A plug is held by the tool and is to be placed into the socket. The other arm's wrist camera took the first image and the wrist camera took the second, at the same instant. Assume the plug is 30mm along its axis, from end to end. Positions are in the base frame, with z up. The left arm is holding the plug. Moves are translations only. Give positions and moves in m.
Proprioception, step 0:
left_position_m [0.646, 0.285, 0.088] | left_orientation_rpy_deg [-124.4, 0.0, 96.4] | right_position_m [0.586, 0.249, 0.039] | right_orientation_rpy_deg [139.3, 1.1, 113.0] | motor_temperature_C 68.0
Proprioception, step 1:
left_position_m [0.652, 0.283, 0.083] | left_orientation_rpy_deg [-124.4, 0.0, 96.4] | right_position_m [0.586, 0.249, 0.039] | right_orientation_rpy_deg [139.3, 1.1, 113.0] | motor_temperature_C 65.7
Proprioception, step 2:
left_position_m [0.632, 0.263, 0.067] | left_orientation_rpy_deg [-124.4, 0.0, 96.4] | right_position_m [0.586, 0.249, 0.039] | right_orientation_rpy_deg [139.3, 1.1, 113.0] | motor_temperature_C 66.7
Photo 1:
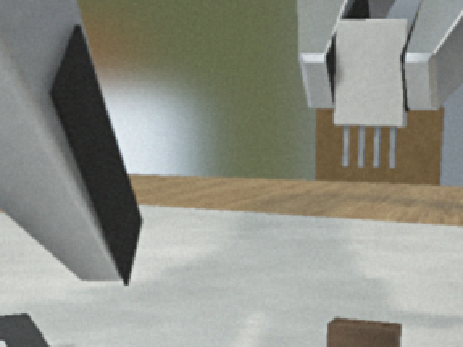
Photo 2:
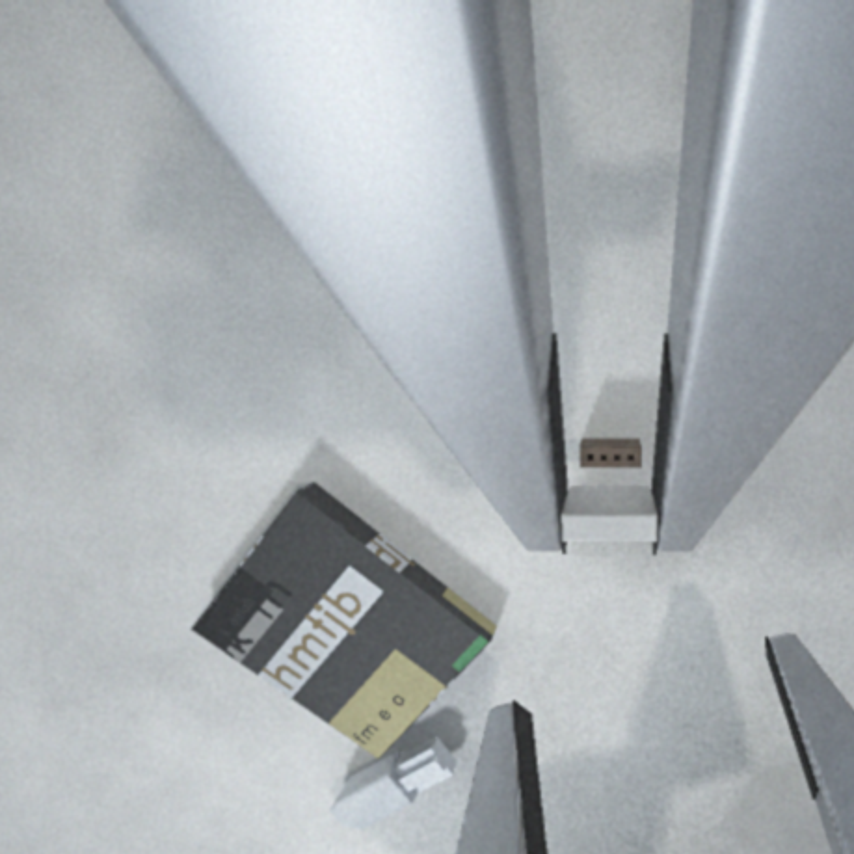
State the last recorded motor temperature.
66.7 C
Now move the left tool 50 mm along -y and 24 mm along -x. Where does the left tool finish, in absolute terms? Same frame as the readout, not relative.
[0.608, 0.213, 0.067]
